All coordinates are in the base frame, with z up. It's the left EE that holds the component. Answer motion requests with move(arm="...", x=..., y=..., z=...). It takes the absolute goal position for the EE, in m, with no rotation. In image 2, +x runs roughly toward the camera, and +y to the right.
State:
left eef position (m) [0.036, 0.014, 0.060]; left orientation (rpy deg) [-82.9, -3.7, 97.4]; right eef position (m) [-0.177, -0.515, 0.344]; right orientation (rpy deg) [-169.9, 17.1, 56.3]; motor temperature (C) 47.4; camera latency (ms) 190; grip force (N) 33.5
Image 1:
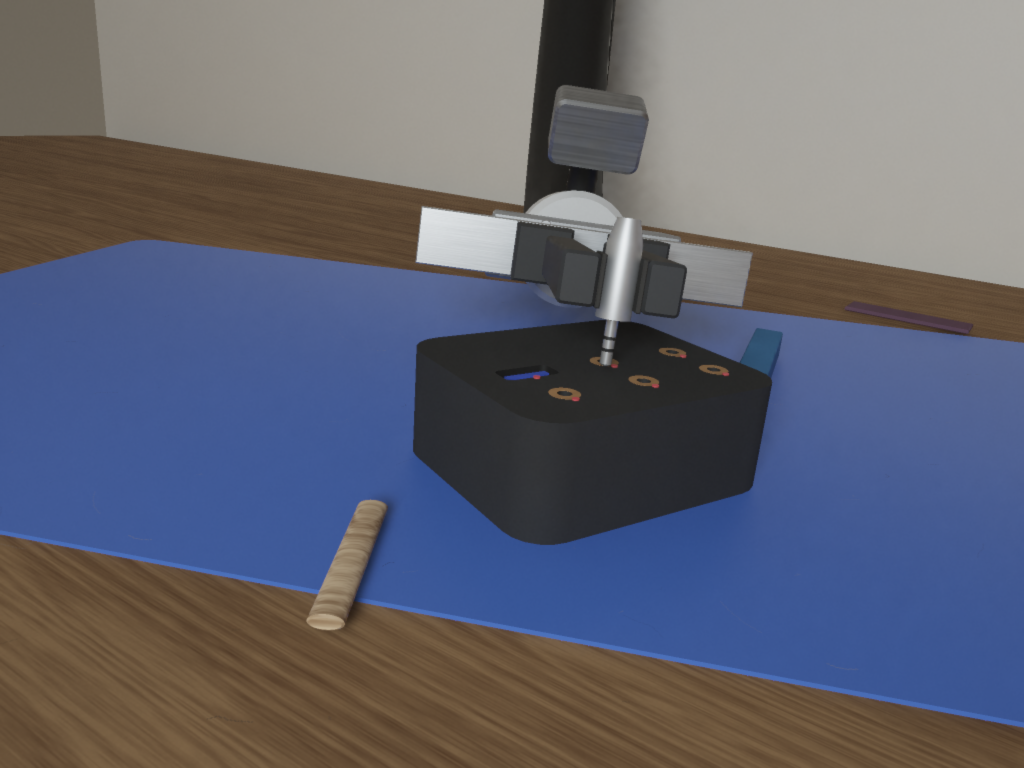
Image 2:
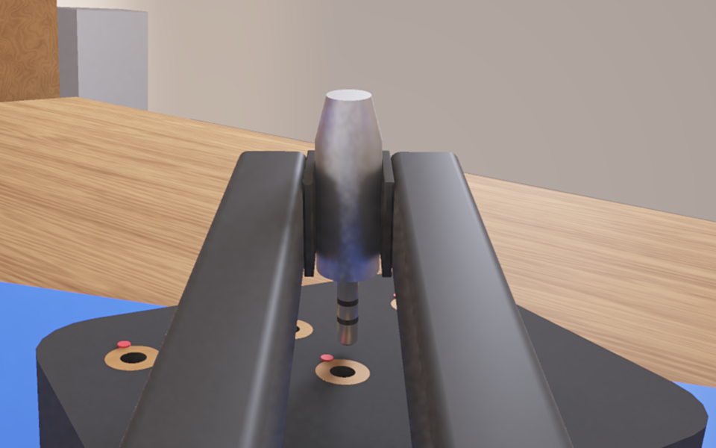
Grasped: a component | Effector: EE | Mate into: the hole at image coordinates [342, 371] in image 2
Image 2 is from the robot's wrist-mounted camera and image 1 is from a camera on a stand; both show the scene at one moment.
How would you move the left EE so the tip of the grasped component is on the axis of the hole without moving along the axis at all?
move(arm="left", x=0.044, y=0.014, z=0.060)
